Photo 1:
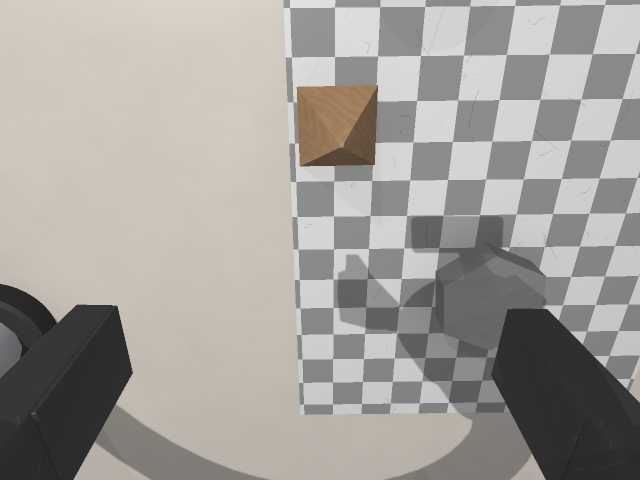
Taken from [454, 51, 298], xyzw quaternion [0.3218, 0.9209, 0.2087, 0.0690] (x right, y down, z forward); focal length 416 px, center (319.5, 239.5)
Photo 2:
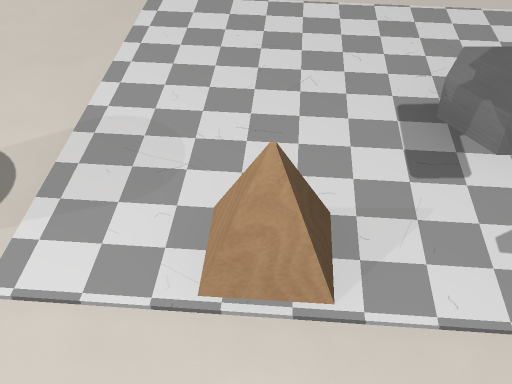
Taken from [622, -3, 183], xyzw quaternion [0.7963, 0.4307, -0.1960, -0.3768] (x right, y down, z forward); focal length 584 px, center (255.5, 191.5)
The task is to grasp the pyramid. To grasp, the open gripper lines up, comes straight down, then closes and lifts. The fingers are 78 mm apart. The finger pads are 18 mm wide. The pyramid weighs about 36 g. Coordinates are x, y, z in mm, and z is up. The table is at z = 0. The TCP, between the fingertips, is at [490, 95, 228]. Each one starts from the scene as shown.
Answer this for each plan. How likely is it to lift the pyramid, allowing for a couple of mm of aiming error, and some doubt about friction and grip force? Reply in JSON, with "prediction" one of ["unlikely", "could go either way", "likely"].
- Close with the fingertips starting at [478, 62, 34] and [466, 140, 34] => {"prediction": "could go either way"}
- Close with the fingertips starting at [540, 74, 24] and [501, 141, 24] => {"prediction": "unlikely"}
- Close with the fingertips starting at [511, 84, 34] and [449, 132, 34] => {"prediction": "likely"}
